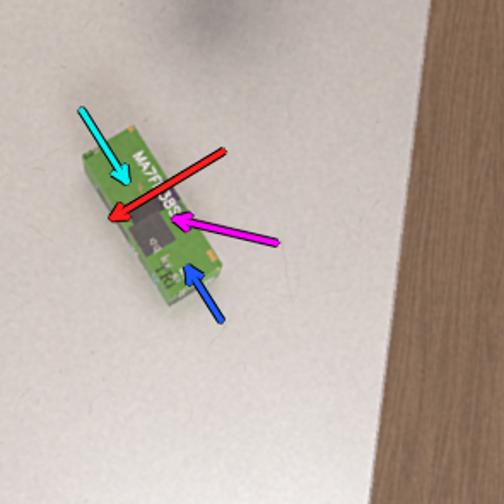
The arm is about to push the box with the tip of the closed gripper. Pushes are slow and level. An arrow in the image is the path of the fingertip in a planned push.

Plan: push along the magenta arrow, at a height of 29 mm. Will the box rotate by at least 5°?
Yes
